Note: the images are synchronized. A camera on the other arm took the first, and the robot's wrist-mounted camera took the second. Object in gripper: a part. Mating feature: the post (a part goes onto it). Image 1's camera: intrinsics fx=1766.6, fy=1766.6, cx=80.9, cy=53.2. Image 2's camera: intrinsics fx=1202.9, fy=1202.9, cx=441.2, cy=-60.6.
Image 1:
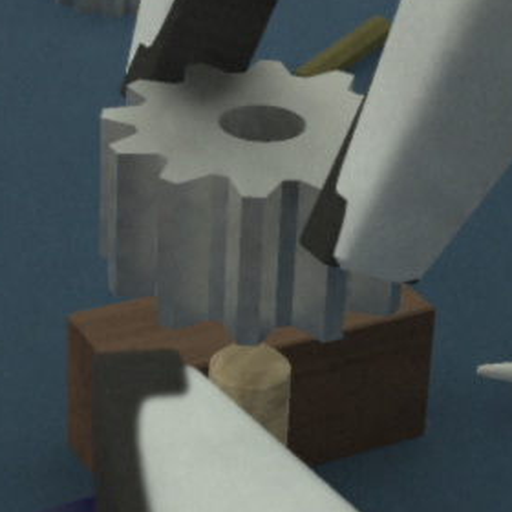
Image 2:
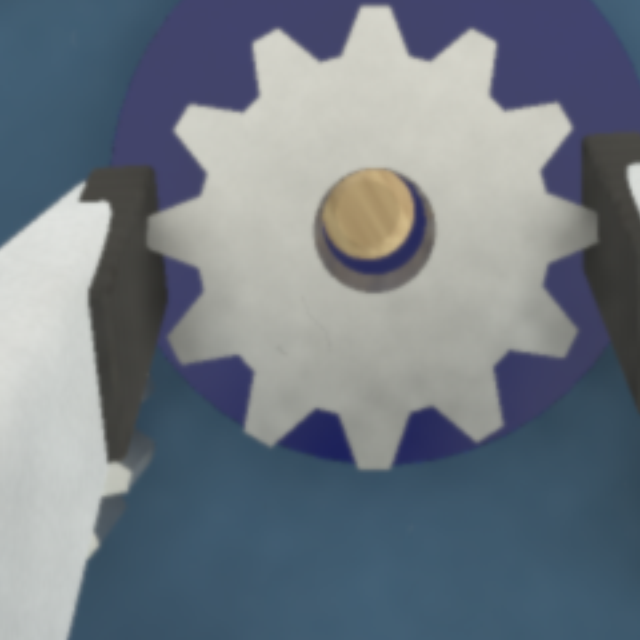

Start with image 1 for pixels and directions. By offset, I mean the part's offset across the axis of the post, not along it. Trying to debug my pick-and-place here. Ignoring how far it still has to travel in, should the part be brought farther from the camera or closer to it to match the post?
Closer
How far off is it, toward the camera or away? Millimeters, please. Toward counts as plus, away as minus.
-1.1 mm
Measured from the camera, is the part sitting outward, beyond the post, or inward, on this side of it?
Outward
